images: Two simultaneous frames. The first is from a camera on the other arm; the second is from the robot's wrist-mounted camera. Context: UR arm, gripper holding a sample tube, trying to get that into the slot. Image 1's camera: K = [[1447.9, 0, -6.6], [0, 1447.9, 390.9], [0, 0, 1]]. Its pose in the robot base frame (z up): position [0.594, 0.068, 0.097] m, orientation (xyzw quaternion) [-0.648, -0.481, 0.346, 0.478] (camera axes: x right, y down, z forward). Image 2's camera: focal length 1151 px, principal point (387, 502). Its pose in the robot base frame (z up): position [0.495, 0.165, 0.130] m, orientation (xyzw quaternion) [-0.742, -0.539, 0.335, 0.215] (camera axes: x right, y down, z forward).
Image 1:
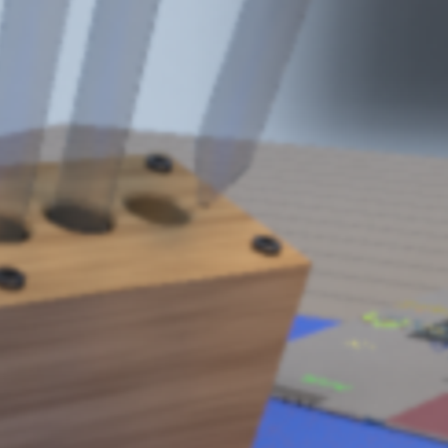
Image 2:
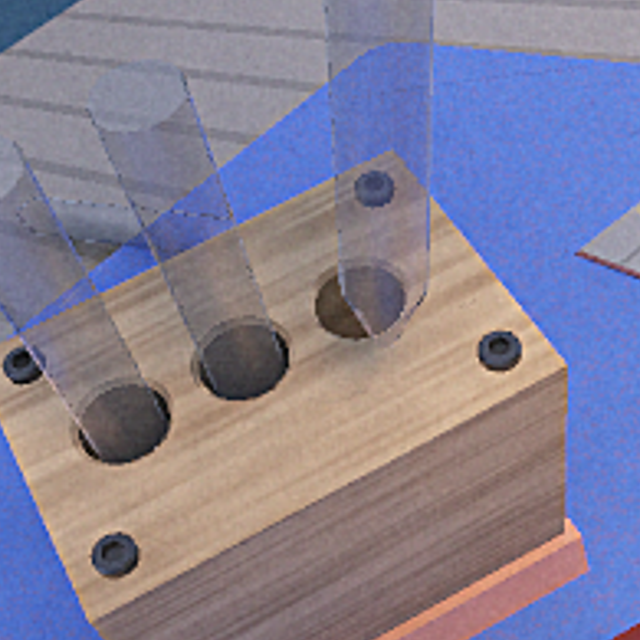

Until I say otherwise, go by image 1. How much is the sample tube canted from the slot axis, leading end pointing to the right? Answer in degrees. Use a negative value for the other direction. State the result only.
-4

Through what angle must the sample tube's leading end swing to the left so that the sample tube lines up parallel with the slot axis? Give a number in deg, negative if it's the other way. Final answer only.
-4

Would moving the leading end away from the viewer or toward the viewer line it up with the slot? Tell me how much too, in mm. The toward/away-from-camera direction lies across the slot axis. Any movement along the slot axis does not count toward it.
away, 11 mm

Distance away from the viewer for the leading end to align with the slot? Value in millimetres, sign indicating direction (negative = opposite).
11

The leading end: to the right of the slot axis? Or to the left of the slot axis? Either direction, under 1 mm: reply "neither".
right

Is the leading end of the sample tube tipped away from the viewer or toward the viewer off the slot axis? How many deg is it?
toward, 9°

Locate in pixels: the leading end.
(204, 204)

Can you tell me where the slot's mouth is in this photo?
(158, 208)

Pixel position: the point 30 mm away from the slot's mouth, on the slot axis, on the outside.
(203, 32)

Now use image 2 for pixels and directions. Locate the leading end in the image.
(385, 340)

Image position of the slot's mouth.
(358, 298)

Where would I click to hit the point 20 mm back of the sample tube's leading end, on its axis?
(382, 190)

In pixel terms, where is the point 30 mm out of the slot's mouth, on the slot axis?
(312, 101)

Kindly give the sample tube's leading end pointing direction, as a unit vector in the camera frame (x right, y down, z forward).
[0.01, 0.60, 0.80]

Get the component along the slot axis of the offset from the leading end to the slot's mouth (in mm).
7 mm

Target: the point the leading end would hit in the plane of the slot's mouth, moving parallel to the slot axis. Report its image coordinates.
(393, 378)

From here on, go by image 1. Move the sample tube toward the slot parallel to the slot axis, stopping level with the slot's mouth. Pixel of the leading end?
(192, 245)

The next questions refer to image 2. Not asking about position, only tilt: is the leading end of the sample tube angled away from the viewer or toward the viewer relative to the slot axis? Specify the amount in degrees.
toward, 7°

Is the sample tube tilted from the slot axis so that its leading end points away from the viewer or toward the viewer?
toward
